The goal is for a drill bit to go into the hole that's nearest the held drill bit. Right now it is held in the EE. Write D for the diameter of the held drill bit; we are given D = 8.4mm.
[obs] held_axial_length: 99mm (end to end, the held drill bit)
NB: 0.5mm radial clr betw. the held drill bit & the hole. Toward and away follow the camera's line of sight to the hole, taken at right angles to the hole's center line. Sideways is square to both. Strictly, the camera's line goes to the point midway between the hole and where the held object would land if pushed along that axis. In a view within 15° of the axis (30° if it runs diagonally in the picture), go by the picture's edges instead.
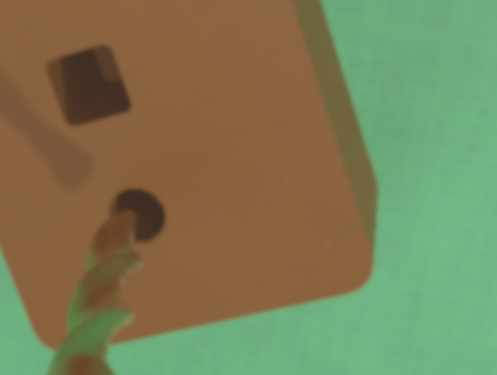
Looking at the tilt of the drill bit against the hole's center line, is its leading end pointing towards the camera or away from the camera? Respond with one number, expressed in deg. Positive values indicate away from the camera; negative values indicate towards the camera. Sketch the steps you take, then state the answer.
If it were straight, the drill bit would be seen about 28° from end-on
It's seen about 18° from end-on
Its tail end leans 28 - 18 = 10° towards the camera, so its leading end points away from the camera
Answer: 10

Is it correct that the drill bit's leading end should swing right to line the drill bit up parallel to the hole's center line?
Yes

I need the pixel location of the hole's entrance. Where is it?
[136, 216]

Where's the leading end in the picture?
[121, 233]

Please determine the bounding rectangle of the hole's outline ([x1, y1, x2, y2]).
[108, 189, 164, 242]

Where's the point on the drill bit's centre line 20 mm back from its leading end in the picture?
[110, 278]

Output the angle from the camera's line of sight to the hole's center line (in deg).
27

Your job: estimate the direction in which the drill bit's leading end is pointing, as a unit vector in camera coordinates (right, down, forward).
[0.03, -0.20, 0.98]

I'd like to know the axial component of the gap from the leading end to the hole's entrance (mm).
7.7

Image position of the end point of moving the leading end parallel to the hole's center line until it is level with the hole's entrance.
[132, 214]
